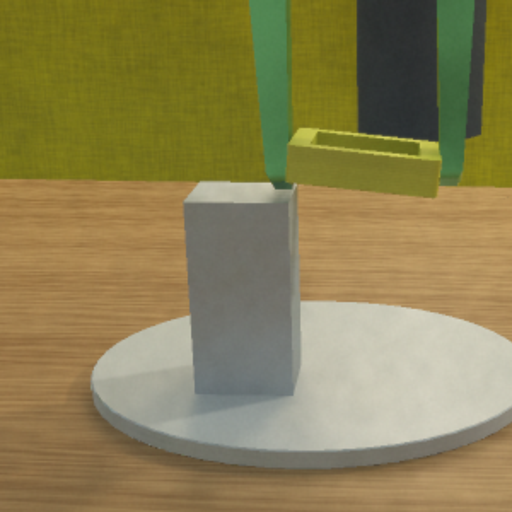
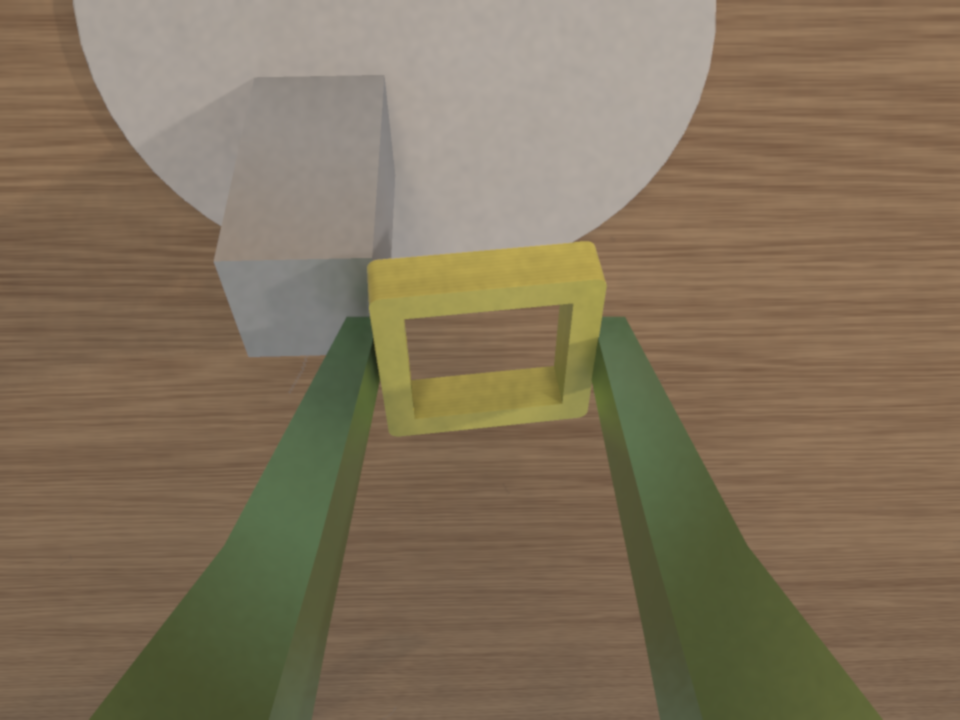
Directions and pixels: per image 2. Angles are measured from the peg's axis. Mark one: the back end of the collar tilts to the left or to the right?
right

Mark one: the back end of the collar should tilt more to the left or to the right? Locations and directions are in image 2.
left

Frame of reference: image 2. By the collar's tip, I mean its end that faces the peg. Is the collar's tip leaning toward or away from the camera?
It's leaning away from the camera.

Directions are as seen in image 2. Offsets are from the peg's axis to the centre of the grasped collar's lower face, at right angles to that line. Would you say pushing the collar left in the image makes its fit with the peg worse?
No
